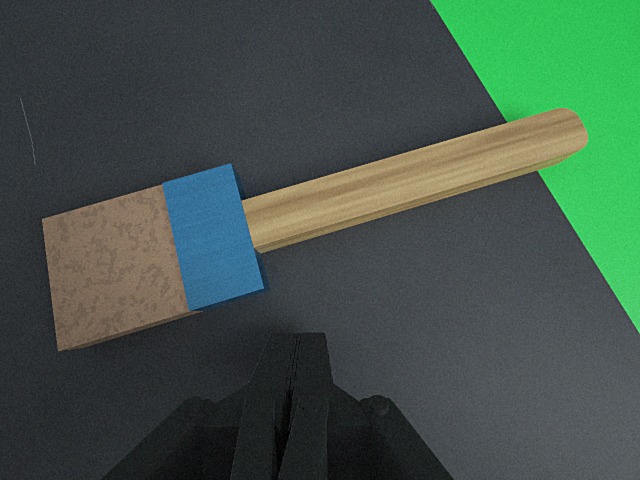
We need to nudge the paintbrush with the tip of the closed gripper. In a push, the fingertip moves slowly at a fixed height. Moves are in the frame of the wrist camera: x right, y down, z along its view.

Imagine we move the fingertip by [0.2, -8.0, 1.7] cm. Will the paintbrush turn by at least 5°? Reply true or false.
true
